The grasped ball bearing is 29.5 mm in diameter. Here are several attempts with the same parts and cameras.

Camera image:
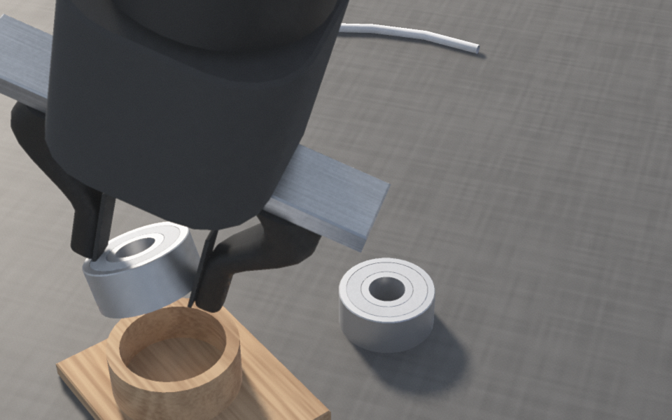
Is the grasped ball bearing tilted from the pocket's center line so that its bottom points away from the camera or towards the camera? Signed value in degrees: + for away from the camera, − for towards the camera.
-20
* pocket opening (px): (172, 343)
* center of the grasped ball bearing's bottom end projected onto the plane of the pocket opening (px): (161, 361)

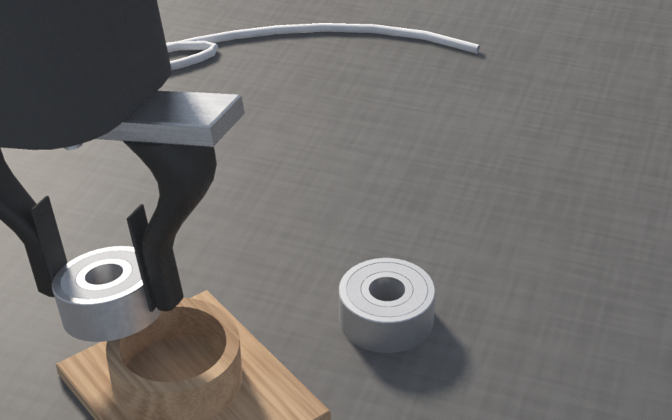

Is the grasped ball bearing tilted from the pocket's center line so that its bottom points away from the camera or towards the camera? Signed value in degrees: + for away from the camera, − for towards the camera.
-10
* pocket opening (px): (172, 343)
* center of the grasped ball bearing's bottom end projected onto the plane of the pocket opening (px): (115, 321)

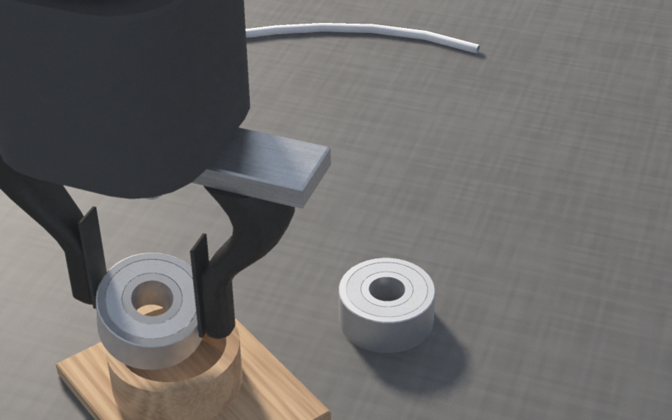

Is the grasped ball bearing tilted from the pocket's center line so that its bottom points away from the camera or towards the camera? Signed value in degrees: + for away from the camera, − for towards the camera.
17
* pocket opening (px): (172, 343)
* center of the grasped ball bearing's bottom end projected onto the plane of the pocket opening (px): (155, 350)

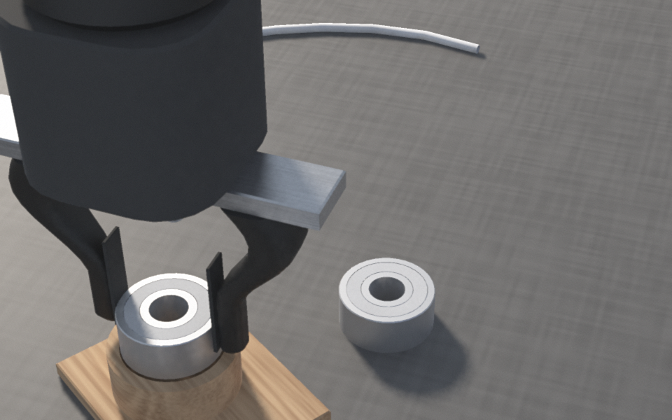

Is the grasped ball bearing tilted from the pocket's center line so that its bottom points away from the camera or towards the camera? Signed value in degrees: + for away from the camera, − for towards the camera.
0
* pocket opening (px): (172, 343)
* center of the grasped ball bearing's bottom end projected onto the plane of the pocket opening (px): (172, 343)

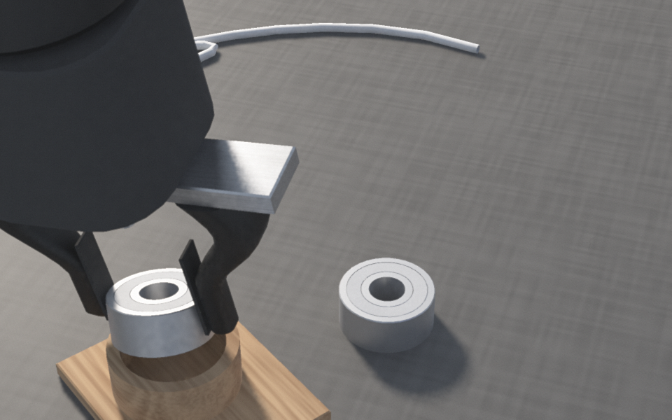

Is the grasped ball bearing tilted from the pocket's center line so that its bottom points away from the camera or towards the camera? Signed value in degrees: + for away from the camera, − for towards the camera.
-16
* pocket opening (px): (172, 343)
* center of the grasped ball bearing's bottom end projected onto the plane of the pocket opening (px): (165, 342)

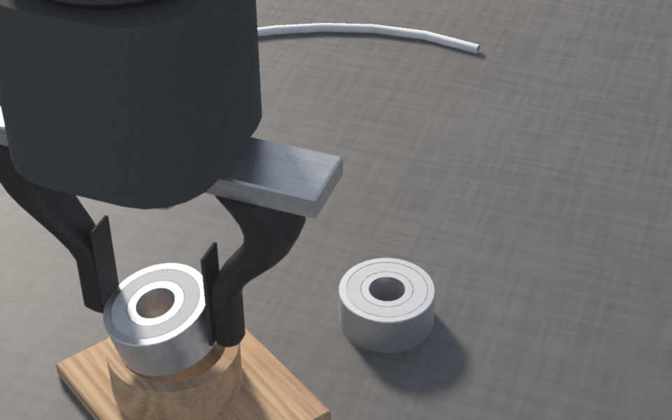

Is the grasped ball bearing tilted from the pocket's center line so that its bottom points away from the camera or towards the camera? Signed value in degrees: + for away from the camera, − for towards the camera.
2
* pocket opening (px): (172, 343)
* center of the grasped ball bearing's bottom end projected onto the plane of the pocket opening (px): (172, 356)
